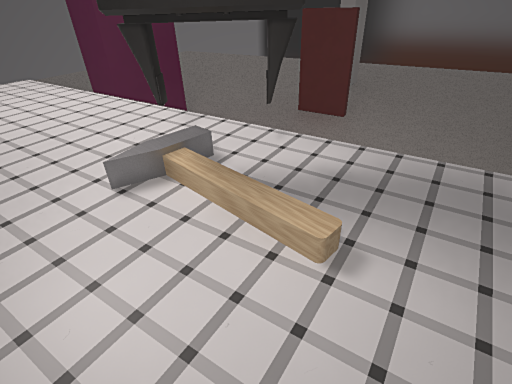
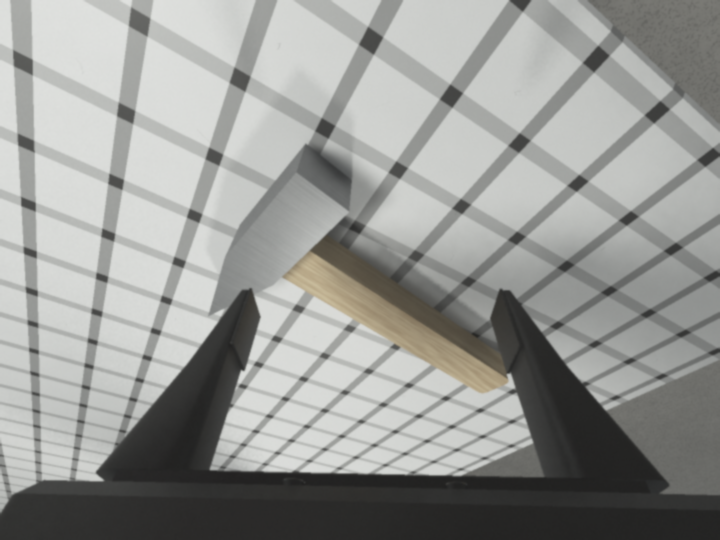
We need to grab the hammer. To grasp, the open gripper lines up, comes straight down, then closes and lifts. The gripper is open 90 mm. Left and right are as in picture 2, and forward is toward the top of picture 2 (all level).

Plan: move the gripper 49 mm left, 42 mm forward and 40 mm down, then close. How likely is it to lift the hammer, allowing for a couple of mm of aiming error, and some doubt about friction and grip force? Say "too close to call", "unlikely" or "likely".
unlikely
